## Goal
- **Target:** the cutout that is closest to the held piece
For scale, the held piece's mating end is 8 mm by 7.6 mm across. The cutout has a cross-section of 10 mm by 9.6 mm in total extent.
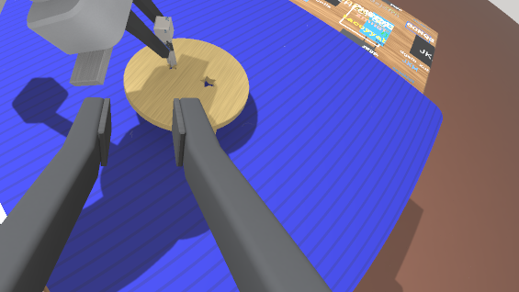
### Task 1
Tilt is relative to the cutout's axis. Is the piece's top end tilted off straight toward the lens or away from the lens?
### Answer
Toward the lens, 22 degrees.
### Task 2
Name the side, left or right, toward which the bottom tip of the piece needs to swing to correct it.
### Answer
left
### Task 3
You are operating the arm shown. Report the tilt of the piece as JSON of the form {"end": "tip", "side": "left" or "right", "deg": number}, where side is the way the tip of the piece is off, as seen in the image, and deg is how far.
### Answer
{"end": "tip", "side": "right", "deg": 9}
